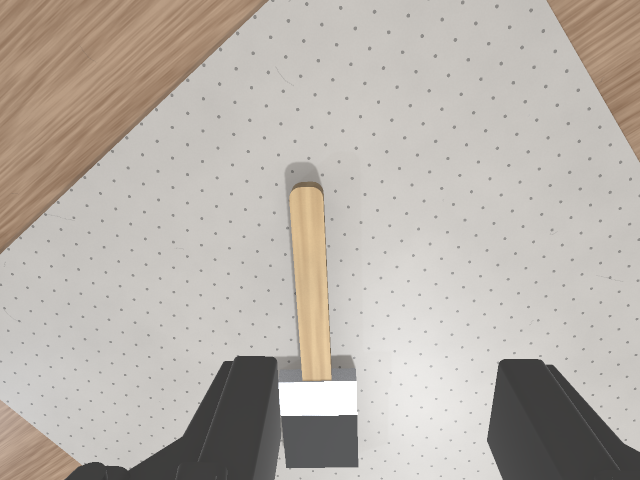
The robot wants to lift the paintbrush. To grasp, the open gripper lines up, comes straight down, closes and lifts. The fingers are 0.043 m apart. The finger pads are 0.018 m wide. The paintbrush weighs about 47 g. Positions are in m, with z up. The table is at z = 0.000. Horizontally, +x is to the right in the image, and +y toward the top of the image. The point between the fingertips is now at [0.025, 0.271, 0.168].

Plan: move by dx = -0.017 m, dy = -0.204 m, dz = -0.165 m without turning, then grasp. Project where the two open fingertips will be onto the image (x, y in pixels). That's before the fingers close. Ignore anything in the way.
[291, 473] and [352, 475]

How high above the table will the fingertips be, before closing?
0.004 m

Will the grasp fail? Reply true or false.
true
